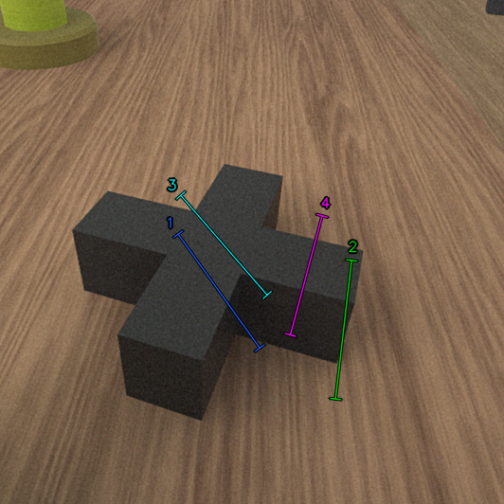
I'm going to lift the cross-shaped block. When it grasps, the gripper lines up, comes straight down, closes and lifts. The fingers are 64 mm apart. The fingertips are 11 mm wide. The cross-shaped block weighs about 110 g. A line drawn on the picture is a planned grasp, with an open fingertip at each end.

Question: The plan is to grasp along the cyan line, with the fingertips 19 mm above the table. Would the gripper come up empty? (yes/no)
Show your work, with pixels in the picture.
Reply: Open fingertips: (180, 195) and (267, 294)
Way in: a finger hits the cross-shaped block at (256, 277).
Answer: yes
